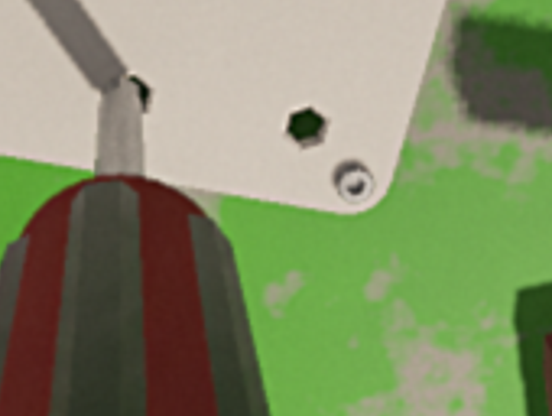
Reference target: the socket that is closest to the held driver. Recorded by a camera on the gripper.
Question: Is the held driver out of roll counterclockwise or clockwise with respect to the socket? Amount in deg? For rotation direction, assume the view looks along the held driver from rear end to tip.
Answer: counterclockwise, 11 deg
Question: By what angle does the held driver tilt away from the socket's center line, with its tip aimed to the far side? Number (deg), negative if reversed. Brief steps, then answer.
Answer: Tip at [119, 95]
50 mm back along its center line: [119, 182]
If it were straight, that would be at [120, 241]
The difference has a component of 56.4 px to the near side
At about 7.58 px/mm, that's 56.4 / 7.58 = 7.4 mm
Its rear end leans asin(7.4 / 50) = 9° that way, so its tip points to the far side
So: 9
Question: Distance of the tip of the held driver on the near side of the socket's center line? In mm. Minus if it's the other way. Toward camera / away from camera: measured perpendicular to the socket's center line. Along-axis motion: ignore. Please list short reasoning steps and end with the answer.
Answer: Tip at [119, 95], socket at [130, 95]
Gap along the axis ≈ 1.9 mm
Pushed straight in, it lands at [119, 90]
Its miss has a component of 5.2 px to the near side
Scale that way ≈ 6.32 px/mm
Offset = 5.2 / 6.32 = 0.8 mm
So: 0.8
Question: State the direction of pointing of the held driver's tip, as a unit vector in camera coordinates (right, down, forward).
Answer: [0.00, -0.39, 0.92]
